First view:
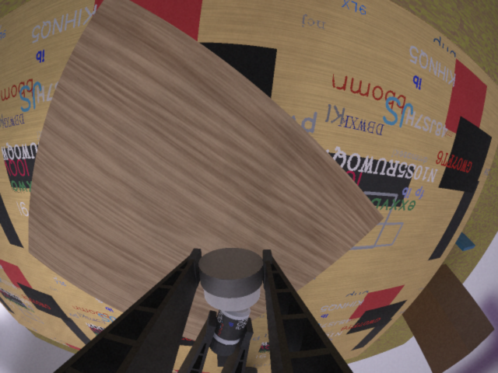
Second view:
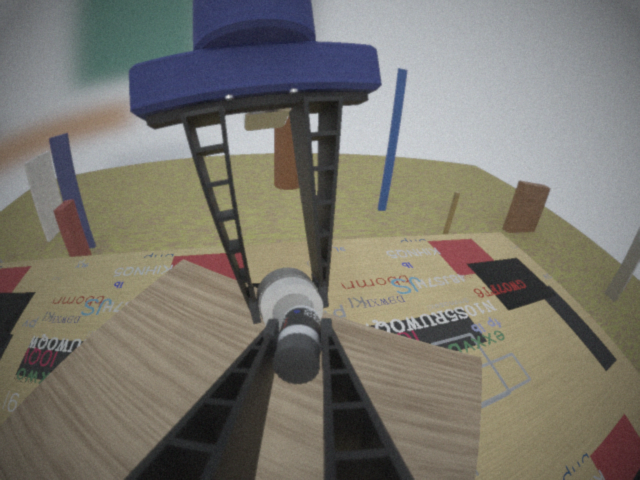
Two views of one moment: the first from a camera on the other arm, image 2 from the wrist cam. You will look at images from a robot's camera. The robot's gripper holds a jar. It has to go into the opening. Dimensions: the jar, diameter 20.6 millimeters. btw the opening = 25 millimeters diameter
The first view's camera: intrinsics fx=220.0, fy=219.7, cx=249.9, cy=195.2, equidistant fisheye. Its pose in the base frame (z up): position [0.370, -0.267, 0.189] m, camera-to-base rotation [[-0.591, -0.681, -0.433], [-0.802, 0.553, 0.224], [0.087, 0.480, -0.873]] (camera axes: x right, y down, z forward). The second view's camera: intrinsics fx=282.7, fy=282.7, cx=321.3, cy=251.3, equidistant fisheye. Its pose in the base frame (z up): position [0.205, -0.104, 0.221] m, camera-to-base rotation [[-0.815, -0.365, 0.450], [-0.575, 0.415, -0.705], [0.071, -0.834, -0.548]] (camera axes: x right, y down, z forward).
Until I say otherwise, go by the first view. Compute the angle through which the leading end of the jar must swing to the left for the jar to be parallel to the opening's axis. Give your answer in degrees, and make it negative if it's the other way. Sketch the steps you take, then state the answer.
Leading end at (236, 305)
30 mm back along its center line: (226, 335)
If it were straight, that would be at (237, 334)
The difference has a component of 12.0 px to the left
At about 1.36 px/mm, that's 12.0 / 1.36 = 8.8 mm
Its tail end leans asin(8.8 / 30) = 17° that way, so its leading end points to the right
Answer: +17
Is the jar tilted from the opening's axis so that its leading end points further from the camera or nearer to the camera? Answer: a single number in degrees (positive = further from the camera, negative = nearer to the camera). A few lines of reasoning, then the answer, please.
Leading end at (236, 305)
30 mm back along its center line: (226, 335)
If it were straight, that would be at (237, 334)
The difference has a component of 2.8 px nearer to the camera
At about 0.96 px/mm, that's 2.8 / 0.96 = 2.9 mm
Its tail end leans asin(2.9 / 30) = 6° that way, so its leading end points further from the camera
Answer: +6
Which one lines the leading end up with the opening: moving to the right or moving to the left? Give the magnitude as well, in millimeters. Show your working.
Leading end at (236, 305), opening at (232, 293)
Gap along the axis ≈ 10.7 mm
Pushed straight in, it lands at (236, 293)
Its miss has a component of 3.9 px to the right
Scale that way ≈ 1.56 px/mm
Offset = 3.9 / 1.56 = 2.5 mm
Answer: 2.5 mm left
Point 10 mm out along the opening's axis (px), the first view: (232, 304)
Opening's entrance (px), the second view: (293, 312)
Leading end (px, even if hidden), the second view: (302, 321)
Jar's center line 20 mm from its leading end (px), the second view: (299, 339)
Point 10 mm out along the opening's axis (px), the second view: (297, 321)
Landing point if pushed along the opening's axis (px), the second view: (297, 311)
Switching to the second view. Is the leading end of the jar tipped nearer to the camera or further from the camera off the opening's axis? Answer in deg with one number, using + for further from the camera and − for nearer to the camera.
+11
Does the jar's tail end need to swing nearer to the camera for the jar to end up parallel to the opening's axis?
No
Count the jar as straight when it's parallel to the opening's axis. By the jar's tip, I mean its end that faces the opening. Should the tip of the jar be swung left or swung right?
It should be swung left.
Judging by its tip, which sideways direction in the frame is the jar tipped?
Right
